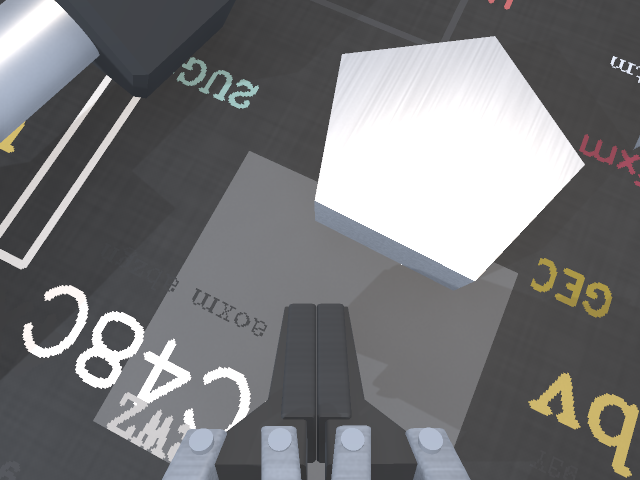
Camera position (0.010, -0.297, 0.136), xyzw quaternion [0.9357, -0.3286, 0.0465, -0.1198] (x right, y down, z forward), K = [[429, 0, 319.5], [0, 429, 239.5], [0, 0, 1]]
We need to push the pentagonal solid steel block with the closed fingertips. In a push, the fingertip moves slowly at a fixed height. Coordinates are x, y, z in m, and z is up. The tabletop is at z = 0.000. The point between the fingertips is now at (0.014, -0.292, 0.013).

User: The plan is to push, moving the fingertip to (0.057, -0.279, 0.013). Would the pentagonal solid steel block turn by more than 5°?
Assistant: No.
